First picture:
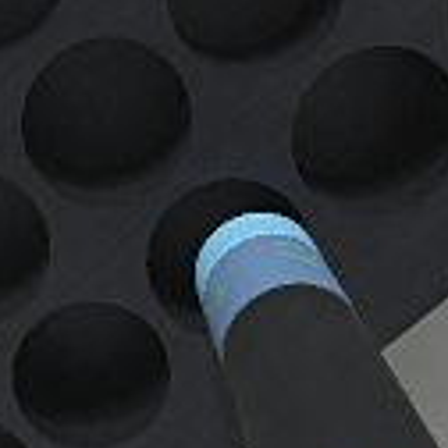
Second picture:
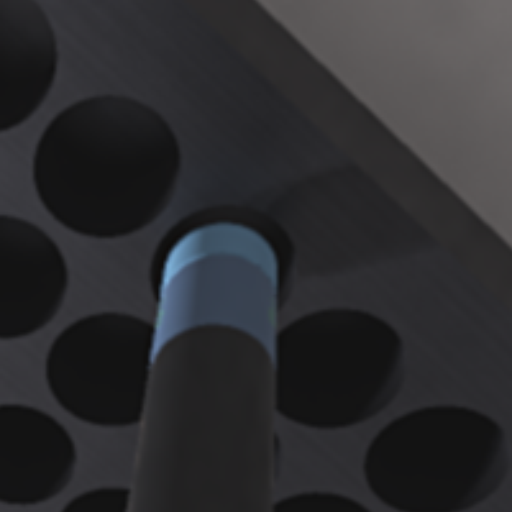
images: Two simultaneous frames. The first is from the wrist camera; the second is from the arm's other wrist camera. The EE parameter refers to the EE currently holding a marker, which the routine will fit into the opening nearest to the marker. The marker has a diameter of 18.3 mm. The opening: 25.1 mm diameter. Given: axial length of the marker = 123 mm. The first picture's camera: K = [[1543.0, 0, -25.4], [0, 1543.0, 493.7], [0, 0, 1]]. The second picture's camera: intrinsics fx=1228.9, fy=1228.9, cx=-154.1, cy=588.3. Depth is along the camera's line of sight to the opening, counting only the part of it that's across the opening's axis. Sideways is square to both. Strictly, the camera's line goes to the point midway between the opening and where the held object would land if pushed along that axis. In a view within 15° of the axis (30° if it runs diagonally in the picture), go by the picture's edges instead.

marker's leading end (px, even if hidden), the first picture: (256, 271)
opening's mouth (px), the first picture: (228, 259)
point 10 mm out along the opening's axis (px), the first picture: (237, 279)
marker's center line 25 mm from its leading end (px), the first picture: (281, 325)
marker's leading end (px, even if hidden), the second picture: (220, 272)
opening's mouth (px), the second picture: (222, 272)
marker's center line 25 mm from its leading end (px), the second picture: (213, 344)
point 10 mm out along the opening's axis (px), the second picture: (220, 299)
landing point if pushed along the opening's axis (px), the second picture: (221, 255)
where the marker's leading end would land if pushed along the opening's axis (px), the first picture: (250, 259)
